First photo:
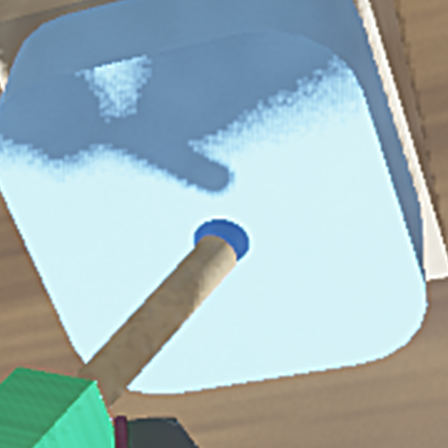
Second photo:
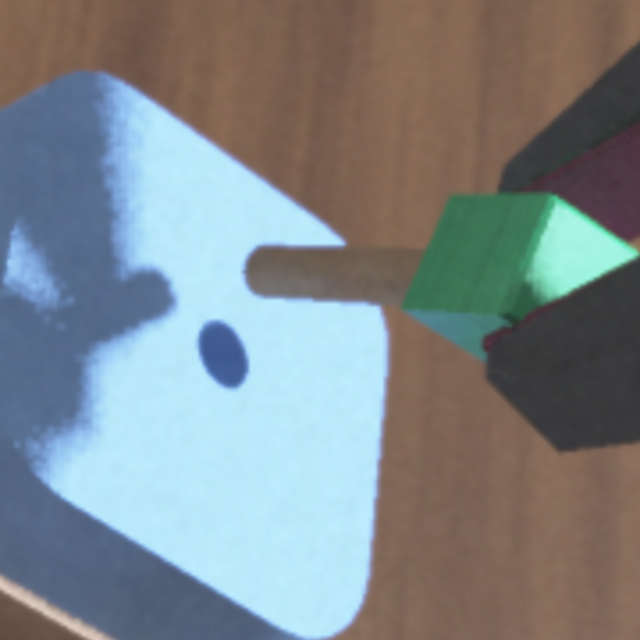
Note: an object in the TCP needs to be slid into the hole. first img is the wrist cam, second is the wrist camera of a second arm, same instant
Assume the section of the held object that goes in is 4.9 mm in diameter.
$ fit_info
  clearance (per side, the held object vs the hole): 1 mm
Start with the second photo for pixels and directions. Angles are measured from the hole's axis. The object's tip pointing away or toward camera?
away

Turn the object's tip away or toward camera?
toward

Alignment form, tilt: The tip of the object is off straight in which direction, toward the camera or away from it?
The tip is off straight by 21.6° away from the camera.

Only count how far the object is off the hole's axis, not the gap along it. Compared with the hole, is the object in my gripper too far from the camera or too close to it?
It's too close to the camera.

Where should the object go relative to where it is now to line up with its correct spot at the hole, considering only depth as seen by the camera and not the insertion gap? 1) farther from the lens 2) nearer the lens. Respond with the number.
1

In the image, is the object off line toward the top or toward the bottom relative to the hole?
Toward the top

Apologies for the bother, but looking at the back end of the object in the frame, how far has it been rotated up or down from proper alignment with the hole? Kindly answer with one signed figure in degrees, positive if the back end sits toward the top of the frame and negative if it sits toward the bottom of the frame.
-14.9°

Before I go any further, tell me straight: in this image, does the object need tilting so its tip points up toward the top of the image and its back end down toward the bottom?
No

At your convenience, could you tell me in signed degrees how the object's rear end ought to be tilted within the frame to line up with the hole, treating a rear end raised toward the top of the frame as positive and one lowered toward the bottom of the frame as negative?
+14.9°
